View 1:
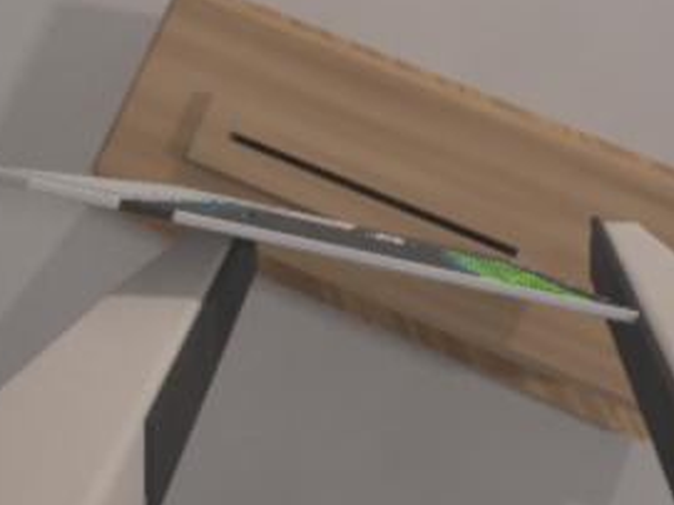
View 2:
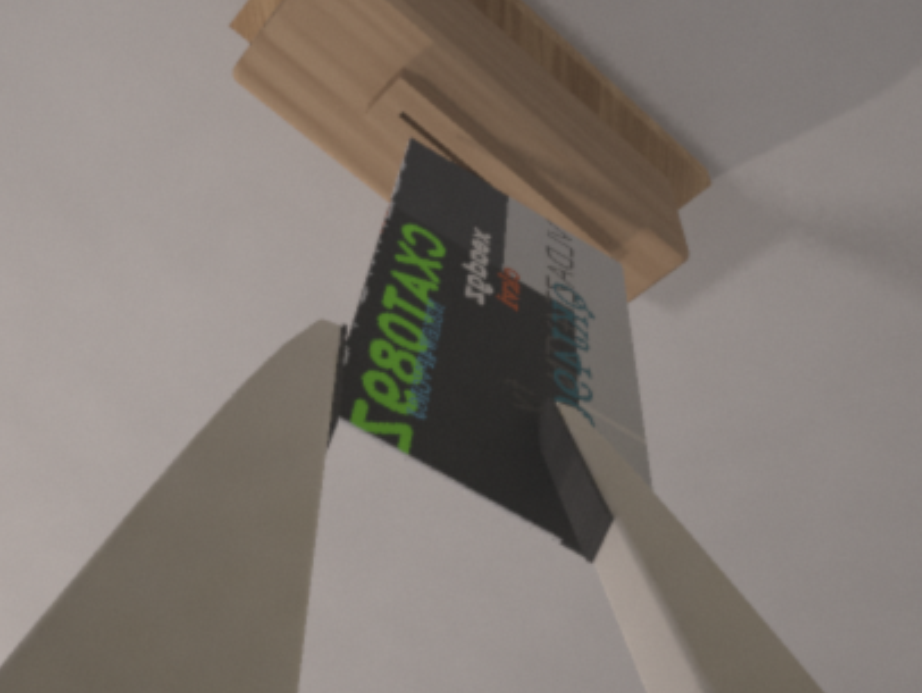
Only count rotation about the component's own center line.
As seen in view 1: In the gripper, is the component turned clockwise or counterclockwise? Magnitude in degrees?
11° clockwise

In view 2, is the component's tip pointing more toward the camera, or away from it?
Away

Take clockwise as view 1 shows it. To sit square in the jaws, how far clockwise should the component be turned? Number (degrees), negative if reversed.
-11
